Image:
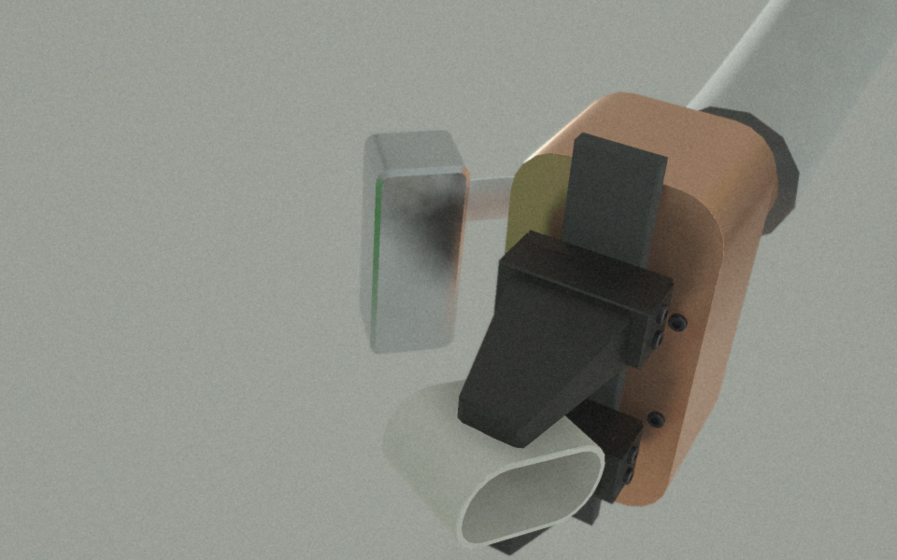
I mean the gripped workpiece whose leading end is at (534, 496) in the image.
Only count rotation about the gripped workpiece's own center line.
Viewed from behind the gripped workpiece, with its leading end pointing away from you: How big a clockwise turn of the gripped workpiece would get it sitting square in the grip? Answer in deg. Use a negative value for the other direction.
14.4
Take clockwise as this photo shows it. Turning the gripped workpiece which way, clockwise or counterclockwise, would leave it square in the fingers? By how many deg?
counterclockwise, 14.4 deg
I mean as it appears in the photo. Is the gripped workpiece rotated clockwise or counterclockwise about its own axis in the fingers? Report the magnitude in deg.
clockwise, 14.4 deg
